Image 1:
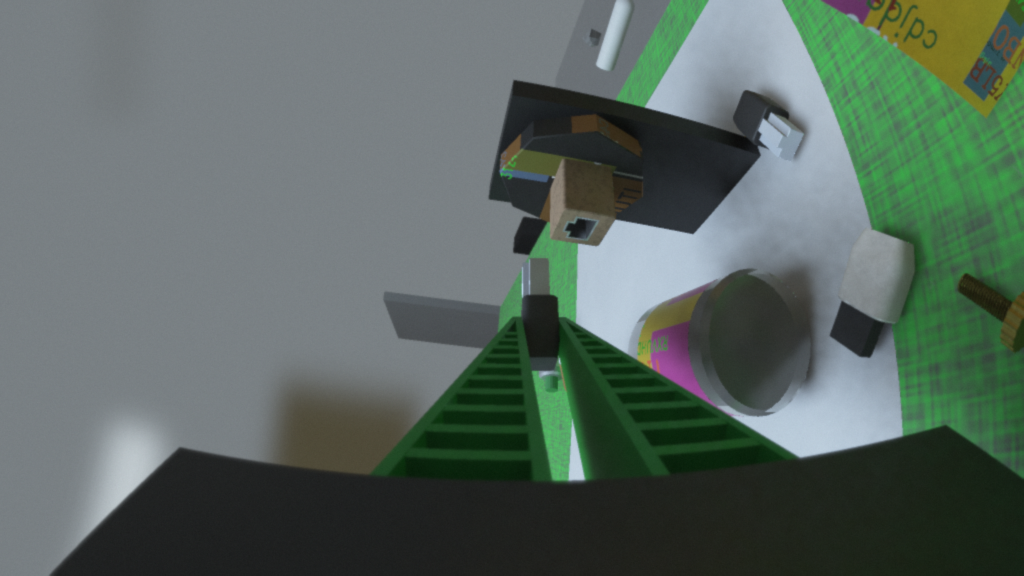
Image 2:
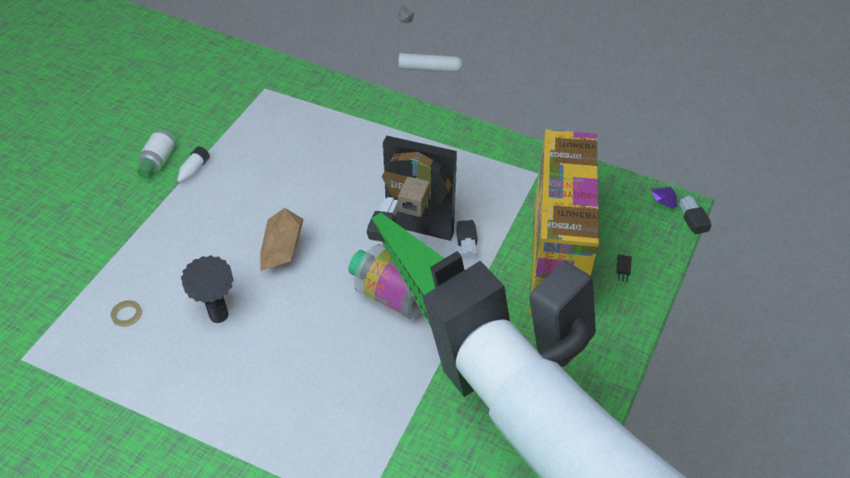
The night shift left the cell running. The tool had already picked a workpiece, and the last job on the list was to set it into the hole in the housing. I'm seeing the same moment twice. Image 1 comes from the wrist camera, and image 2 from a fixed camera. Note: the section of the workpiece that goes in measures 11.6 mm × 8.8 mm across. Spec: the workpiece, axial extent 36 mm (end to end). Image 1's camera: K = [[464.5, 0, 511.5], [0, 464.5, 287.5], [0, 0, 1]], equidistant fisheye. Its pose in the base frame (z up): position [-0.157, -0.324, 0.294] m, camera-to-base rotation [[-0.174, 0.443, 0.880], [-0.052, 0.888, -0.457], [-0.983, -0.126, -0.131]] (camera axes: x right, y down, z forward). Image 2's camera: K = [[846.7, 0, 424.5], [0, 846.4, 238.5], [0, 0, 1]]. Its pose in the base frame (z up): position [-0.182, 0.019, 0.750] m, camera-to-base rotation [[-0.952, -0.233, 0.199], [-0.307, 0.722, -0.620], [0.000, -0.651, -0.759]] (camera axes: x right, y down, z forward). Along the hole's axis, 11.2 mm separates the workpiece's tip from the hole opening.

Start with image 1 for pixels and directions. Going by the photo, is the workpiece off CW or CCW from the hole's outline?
It's off 9° CCW.
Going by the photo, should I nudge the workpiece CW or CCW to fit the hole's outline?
Nudge it 9° CW.
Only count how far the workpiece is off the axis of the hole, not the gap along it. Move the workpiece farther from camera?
No
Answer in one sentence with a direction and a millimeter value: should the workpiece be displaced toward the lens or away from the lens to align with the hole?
It should be displaced 6.8 mm toward the lens.
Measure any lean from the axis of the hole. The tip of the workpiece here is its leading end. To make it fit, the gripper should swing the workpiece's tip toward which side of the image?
Right
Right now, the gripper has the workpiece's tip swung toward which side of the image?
Left
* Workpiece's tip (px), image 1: (537, 266)
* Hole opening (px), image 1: (582, 229)
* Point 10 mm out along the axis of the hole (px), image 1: (582, 253)
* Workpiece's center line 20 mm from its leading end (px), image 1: (539, 318)
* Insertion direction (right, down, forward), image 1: [0.05, -0.89, 0.46]
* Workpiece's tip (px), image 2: (391, 202)
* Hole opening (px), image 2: (409, 206)
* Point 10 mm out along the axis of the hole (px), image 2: (405, 215)
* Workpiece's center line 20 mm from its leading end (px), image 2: (383, 221)
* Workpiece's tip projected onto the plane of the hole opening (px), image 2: (396, 192)
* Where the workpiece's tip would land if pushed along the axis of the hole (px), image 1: (538, 239)
